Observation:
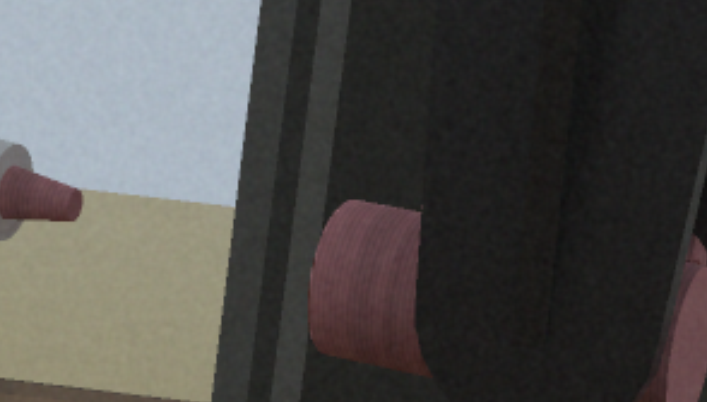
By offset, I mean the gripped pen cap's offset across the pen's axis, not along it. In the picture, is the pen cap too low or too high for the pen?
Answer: It's too low in the picture.
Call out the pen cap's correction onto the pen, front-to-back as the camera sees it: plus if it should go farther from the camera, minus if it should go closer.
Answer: -4 mm
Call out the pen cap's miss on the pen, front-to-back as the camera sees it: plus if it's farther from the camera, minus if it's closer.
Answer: +4 mm
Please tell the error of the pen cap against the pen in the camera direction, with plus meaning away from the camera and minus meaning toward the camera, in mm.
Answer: +4 mm
